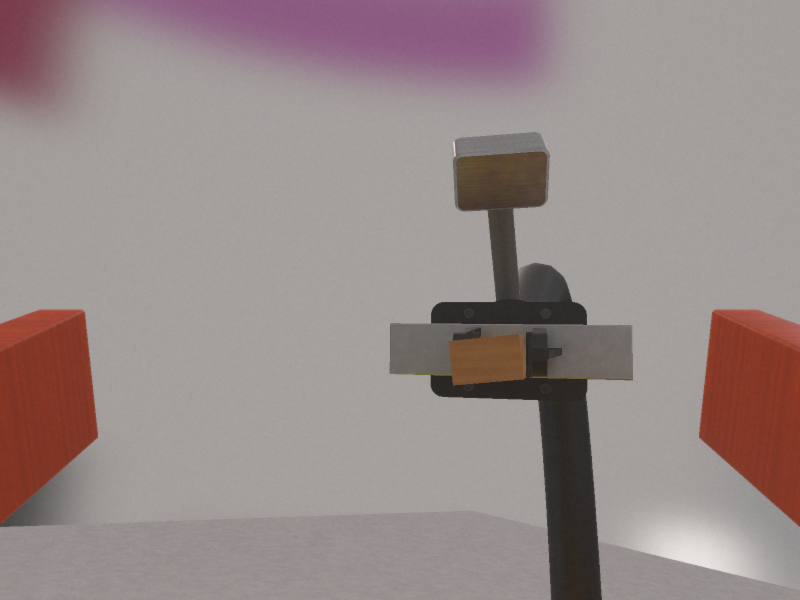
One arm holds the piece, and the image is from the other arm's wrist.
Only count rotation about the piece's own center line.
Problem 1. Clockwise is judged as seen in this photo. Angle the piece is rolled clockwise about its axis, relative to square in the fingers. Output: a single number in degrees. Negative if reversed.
-7

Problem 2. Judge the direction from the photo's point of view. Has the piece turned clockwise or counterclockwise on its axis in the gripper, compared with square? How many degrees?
counterclockwise, 7°
